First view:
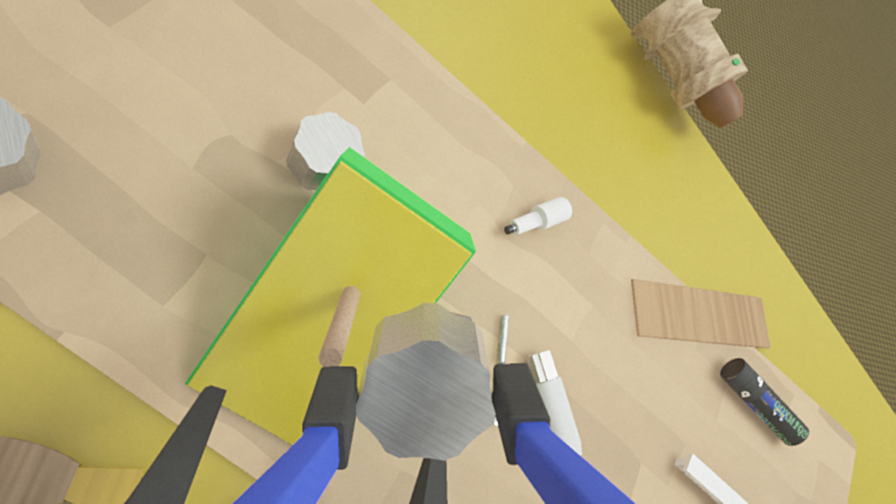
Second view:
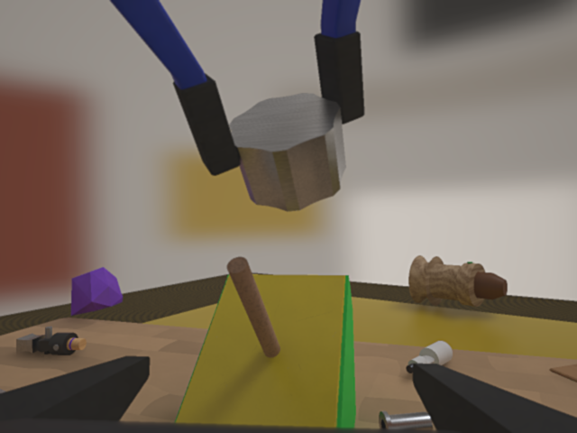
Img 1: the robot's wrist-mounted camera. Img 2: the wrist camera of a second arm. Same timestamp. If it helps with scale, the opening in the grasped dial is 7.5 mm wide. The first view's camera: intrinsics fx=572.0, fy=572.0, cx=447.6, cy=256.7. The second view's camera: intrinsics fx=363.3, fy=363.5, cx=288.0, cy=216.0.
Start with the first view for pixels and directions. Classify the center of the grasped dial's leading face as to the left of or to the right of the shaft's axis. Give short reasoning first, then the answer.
Leading end at [427, 358], shaft at [330, 358]
Gap along the axis ≈ 16.6 mm
Pushed straight on, it lands at [426, 333]
Its miss has a component of 91.1 px to the right
Scale that way ≈ 3.28 px/mm
Offset = 91.1 / 3.28 = 27.8 mm
Answer: right

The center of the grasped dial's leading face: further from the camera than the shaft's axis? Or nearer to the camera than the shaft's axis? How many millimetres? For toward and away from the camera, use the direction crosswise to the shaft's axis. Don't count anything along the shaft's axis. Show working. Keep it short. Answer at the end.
The first view: leading end at [427, 358], shaft at [330, 358]
The second view: leading end at [295, 177], shaft at [237, 264]
Let g be the gap along the axis, d the offset away from the first view's camera, and s the offset to the right in the first view
s ≈ 27.8 mm
In the first view it looks -7.2 mm out along the axis: 0.48 g + 0.86 d - 0.14 s = -7.2
In the second view it looks 19.2 mm out along the axis: 0.72 g - 0.69 d - 0.07 s = 19.2
Solving: g = 16.7 mm, d = -13.2 mm
Answer: 13.2 mm nearer

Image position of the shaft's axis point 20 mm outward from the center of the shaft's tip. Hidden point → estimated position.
[319, 392]

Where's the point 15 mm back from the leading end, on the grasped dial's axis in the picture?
[426, 388]

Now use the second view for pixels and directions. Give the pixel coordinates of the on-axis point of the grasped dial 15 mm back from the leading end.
[287, 139]

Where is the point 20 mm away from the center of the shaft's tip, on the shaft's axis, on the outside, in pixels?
[218, 219]

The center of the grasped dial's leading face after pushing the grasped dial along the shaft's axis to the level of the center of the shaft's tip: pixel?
[303, 214]
